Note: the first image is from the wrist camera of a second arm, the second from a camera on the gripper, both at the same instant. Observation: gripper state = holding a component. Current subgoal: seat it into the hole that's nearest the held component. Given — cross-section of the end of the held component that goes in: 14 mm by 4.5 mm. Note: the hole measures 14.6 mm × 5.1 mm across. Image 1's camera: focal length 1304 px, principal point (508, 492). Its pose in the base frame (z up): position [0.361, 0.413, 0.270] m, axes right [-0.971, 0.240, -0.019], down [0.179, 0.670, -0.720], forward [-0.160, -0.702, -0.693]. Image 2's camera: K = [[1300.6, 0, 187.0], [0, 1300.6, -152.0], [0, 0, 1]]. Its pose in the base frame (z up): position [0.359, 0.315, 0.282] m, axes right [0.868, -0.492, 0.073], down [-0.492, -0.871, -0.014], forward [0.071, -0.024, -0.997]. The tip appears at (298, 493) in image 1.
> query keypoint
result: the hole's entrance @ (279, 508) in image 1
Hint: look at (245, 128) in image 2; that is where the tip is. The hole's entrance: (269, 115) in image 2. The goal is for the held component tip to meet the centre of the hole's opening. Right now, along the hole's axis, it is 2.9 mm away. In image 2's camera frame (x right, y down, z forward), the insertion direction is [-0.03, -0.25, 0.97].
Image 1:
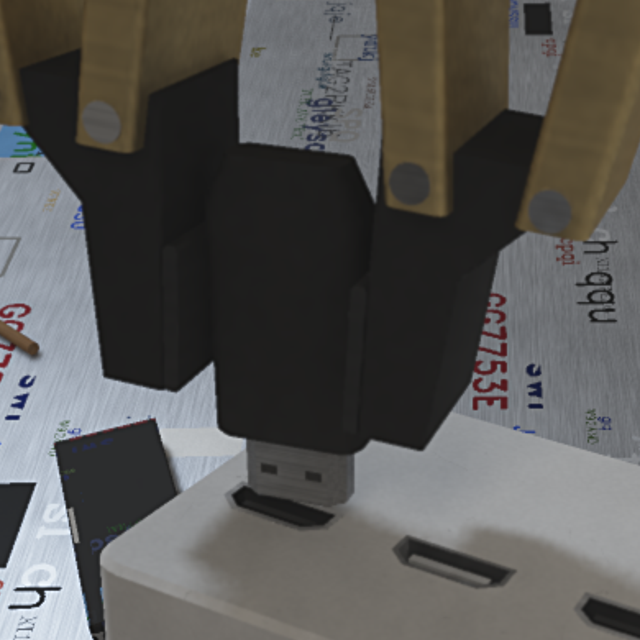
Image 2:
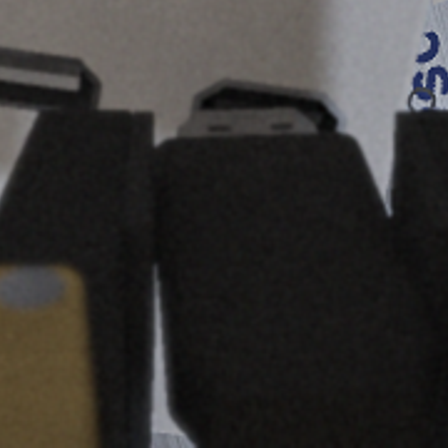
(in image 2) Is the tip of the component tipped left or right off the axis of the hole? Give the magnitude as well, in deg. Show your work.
Tip at (245, 128)
30 mm back along its center line: (287, 302)
If it were straight, that would be at (272, 301)
The difference has a component of 13.7 px right
At about 12.6 px/mm, that's 13.7 / 12.6 = 1.1 mm
Its back end leans asin(1.1 / 30) = 2° that way, so its tip points left
So: left, 2 degrees
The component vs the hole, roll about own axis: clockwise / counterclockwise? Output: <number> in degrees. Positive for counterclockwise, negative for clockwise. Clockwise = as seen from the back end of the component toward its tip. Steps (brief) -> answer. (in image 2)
Across its tip, its midline runs from (176, 131) to (313, 126)
Matched to the hole, that would run from (177, 120) to (312, 137)
So it's rolled about 10° counterclockwise
So: 10
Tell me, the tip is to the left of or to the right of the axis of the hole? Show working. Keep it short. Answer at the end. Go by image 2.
Tip at (245, 128), hole at (269, 115)
Gap along the axis ≈ 2.9 mm
Pushed straight in, it lands at (243, 116)
Its miss has a component of 25.5 px left
Scale that way ≈ 9.63 px/mm
Offset = 25.5 / 9.63 = 2.6 mm
So: left
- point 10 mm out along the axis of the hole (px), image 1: (279, 442)
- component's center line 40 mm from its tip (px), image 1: (291, 198)
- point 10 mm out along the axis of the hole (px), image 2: (278, 161)
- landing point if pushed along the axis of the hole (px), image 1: (298, 512)
